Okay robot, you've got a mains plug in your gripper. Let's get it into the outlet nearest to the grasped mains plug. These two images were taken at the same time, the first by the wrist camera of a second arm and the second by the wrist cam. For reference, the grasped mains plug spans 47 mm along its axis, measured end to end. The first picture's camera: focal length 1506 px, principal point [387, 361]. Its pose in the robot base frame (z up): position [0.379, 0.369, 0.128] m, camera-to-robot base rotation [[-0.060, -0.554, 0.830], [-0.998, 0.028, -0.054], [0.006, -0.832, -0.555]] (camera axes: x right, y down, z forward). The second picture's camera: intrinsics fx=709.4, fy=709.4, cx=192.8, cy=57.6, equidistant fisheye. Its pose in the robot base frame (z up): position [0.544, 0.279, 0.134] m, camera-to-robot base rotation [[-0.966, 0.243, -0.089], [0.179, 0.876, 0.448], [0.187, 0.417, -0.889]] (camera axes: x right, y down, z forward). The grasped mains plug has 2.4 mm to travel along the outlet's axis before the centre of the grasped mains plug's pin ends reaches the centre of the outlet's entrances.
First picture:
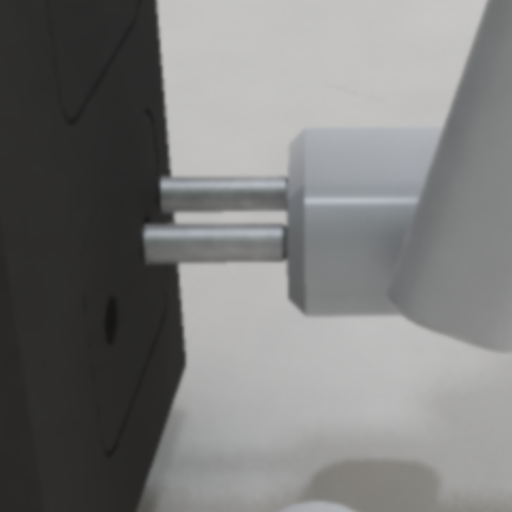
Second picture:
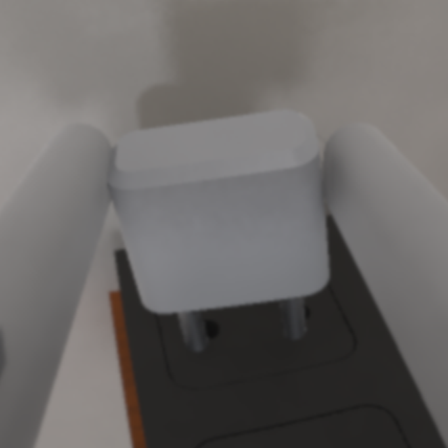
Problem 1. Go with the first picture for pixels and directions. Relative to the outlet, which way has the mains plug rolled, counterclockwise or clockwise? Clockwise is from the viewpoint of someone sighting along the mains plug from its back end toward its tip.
Clockwise
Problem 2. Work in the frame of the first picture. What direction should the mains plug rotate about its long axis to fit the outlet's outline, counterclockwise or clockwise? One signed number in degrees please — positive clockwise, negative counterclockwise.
-11
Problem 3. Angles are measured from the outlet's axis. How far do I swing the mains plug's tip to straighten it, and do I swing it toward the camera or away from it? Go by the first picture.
6°, away from the camera
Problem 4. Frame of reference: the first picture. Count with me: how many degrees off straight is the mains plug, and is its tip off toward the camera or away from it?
6 degrees, toward the camera.
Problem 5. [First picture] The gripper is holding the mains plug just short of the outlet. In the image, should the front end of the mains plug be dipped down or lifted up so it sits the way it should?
up
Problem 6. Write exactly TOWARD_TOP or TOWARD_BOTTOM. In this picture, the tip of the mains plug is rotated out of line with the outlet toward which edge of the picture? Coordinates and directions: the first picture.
TOWARD_BOTTOM
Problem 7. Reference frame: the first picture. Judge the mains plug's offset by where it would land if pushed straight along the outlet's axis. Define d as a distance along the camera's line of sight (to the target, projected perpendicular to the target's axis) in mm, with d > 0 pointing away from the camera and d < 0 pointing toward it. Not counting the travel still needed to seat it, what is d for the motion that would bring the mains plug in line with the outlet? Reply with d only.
0.8
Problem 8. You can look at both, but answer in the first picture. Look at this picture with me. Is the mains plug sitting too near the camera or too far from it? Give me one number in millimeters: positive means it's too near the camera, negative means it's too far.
+0.8 mm
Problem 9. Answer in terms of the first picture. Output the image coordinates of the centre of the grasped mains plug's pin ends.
[150, 217]
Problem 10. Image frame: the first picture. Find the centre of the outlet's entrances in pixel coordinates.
[129, 277]
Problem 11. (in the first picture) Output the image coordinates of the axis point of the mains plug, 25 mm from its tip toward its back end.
[363, 216]
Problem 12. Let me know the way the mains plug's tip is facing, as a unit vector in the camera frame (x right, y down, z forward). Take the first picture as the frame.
[-1.00, 0.01, -0.05]
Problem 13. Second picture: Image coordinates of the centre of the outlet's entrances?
[251, 321]
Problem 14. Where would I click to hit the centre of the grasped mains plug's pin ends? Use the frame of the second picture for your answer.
[246, 339]
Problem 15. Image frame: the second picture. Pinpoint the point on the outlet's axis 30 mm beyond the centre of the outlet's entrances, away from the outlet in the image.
[252, 206]
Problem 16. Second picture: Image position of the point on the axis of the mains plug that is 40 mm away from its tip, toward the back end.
[215, 176]
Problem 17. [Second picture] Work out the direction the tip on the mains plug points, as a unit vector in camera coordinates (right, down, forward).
[0.16, 0.88, 0.44]
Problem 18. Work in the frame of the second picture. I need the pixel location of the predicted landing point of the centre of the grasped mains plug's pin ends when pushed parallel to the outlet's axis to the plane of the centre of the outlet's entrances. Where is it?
[246, 347]
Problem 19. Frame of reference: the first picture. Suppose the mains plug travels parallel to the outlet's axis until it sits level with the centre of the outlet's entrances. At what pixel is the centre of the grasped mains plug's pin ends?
[130, 216]
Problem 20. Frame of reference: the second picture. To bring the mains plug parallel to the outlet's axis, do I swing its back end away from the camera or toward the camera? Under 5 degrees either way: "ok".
ok
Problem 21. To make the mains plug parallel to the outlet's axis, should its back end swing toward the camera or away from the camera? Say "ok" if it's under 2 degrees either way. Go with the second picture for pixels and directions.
ok
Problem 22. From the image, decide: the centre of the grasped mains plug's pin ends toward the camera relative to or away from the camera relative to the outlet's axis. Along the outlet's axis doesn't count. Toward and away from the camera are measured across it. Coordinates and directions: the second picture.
Toward
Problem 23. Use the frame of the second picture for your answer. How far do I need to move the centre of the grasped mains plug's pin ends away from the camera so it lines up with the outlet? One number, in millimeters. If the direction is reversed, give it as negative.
7.1
